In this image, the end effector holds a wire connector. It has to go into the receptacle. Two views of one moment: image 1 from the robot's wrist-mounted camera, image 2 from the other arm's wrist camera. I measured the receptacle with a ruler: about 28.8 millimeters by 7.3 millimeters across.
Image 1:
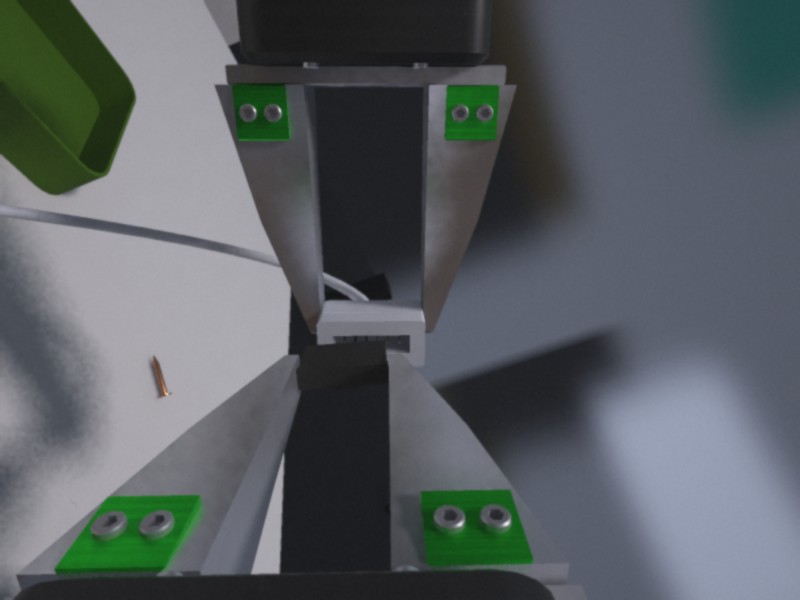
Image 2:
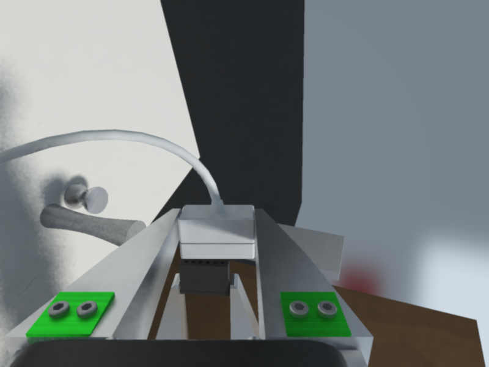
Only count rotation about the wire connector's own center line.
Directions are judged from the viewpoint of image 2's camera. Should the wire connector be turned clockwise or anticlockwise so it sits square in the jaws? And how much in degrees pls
Anticlockwise, 3.9°

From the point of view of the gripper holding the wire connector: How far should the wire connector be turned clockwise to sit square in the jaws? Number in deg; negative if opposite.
3.9

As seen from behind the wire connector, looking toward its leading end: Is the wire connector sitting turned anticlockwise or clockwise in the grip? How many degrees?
Anticlockwise, 3.9°

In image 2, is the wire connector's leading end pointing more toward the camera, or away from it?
Toward

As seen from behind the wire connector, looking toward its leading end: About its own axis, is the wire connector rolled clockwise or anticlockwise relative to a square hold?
Anticlockwise
